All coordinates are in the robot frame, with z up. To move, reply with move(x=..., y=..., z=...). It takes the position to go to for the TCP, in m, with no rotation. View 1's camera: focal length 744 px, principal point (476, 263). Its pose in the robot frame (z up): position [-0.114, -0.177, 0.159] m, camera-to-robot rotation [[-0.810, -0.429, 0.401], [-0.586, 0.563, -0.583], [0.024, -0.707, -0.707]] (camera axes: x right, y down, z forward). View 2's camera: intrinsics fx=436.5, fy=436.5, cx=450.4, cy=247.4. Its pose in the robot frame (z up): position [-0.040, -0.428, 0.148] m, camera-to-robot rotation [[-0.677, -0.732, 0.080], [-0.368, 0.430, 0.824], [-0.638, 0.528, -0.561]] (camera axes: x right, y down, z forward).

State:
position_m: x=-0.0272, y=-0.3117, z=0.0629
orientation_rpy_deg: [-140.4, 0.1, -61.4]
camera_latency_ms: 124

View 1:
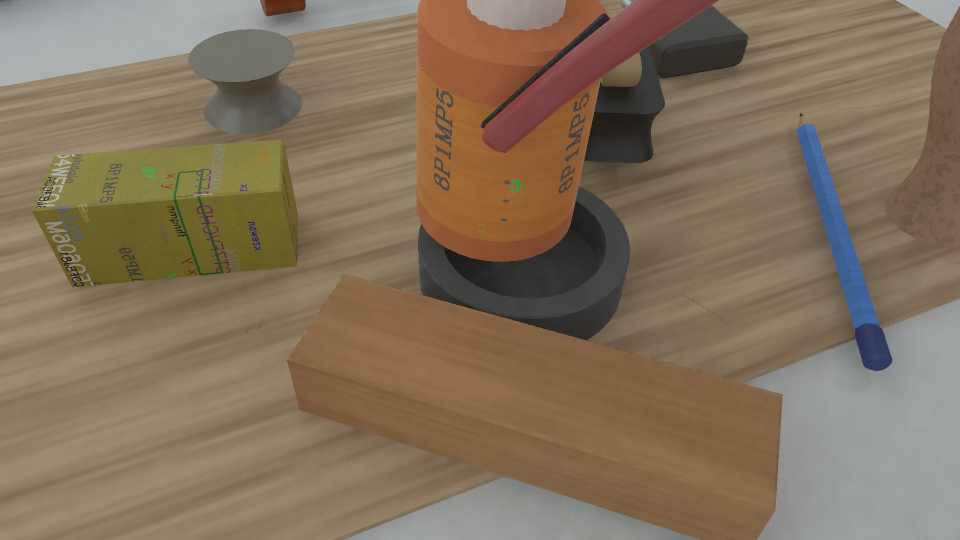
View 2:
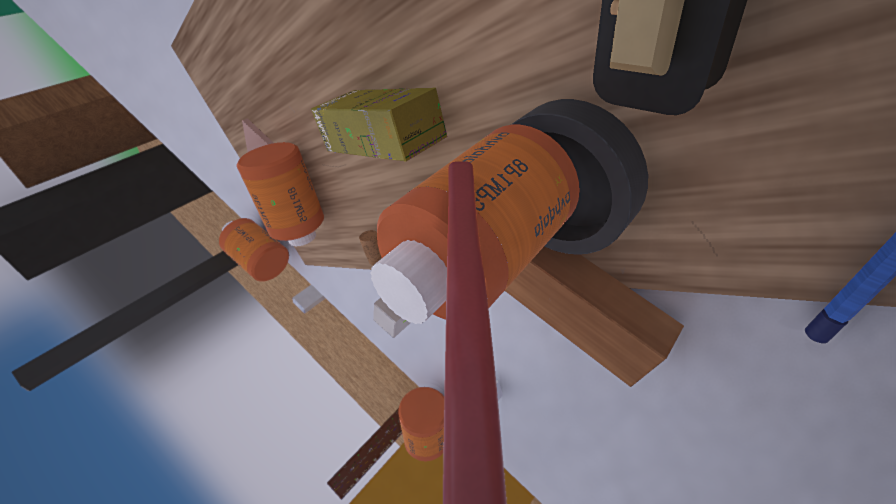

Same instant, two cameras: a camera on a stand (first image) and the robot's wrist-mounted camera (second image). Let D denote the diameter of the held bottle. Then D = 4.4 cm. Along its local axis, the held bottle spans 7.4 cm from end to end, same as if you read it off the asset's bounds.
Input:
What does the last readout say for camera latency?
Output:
124 ms
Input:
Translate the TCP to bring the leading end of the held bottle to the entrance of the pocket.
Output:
move(x=-0.0374, y=-0.3124, z=0.0580)
